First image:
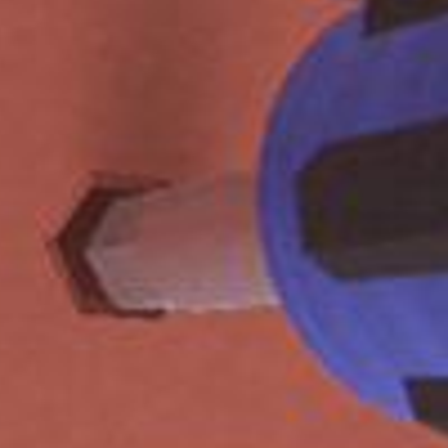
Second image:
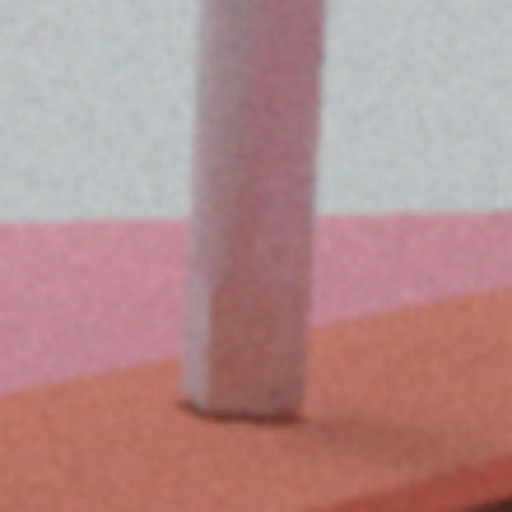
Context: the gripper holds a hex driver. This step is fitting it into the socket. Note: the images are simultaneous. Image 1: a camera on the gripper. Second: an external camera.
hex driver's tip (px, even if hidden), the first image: (140, 254)
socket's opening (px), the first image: (125, 246)
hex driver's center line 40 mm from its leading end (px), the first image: (411, 215)
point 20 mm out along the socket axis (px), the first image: (223, 250)
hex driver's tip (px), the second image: (242, 402)
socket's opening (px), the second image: (256, 408)
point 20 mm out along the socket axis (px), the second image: (263, 136)
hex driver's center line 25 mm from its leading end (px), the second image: (259, 66)
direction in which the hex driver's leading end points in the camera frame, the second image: [-0.03, 0.97, 0.23]
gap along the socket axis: 1 mm
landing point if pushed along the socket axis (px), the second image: (242, 409)
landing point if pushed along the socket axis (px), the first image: (138, 254)
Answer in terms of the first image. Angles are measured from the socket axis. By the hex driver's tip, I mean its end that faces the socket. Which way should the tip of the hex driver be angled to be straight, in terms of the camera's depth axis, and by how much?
Away from the camera, 4°
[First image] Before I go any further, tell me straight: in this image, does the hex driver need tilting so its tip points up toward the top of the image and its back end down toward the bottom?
Yes
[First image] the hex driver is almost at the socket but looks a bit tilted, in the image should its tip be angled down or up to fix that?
its tip should be angled up.
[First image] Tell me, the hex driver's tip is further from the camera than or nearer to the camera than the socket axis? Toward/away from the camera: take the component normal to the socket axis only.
further
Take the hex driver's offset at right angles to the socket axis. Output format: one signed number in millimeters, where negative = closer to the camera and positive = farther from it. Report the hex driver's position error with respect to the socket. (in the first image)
1
